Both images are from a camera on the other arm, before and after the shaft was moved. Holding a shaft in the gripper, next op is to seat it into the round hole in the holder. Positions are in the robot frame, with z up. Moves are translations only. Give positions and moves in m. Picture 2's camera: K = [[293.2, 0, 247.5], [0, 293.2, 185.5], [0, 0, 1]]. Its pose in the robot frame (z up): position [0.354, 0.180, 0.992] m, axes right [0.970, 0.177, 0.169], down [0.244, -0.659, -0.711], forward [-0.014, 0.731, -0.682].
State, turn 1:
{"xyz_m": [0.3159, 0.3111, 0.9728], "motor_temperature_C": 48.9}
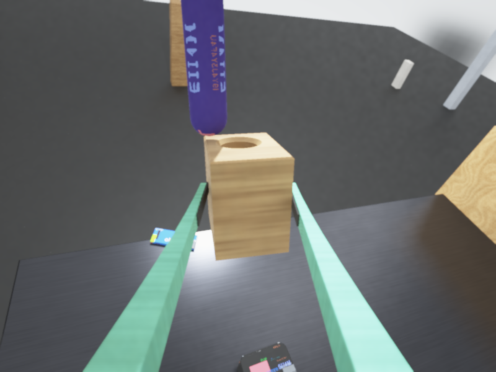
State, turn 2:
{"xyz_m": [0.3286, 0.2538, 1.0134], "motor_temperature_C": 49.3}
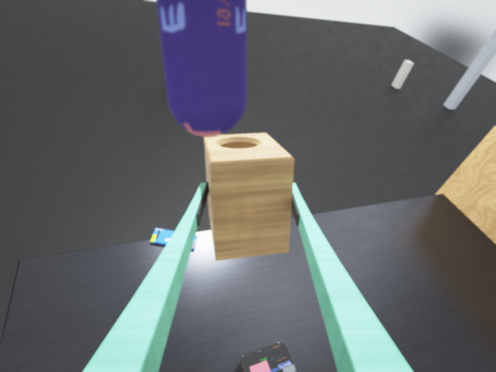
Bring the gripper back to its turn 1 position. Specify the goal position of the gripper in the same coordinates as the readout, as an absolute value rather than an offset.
[0.3159, 0.3111, 0.9728]
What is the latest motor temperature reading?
49.3 C
